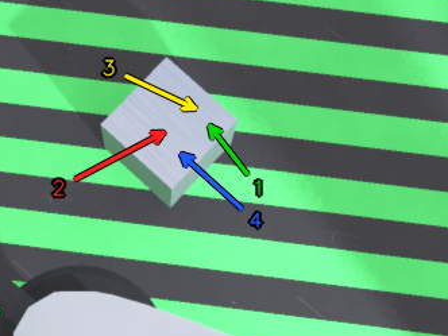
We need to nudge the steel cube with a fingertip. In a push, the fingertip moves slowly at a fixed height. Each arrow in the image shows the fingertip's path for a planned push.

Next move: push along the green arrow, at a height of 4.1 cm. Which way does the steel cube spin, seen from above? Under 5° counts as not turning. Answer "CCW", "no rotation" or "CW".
CCW
